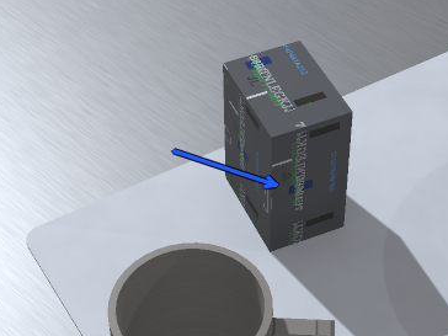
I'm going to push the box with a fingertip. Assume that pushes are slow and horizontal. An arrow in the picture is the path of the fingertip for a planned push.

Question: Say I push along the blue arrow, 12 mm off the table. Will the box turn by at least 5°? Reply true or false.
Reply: true
